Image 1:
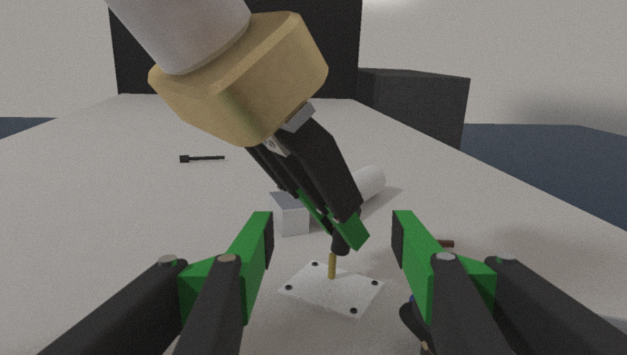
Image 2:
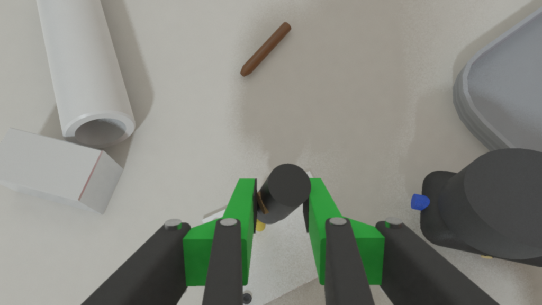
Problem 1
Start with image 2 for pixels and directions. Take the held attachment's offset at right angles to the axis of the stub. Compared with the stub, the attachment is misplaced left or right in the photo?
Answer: Right
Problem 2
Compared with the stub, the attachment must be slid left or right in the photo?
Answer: Left
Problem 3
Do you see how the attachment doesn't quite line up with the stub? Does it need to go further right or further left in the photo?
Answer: It needs to go further left.
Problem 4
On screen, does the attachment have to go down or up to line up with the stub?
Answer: Down
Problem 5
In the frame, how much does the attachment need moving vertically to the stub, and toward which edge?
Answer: 2.4 mm, toward the bottom edge
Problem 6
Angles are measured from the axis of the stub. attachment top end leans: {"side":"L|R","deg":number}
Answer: {"side":"R","deg":12.9}
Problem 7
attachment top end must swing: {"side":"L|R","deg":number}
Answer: {"side":"L","deg":12.9}
